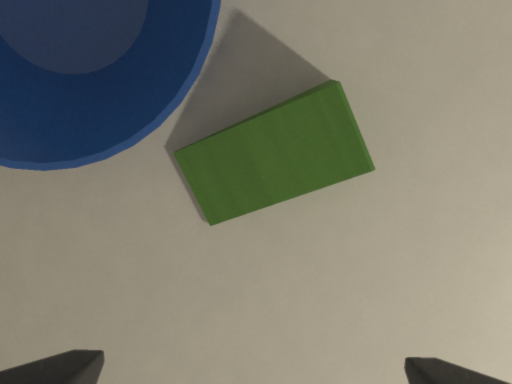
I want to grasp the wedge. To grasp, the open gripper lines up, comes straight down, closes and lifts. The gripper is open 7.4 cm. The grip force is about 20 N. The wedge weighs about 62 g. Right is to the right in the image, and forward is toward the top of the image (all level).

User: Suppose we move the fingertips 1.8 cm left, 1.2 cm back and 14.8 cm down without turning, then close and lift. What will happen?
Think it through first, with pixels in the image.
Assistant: Open fingertips: [157, 216] and [292, 218]
Their height above the table: 0.5 cm
Way in: clear.
The fingers overlap it by 0.3 cm from their tips.
They meet a corner or a slope.
That's too steep for friction to hold.
Answer: It slips out as the fingers close.

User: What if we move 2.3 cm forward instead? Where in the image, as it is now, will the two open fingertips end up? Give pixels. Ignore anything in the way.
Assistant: [96, 271] and [412, 278]
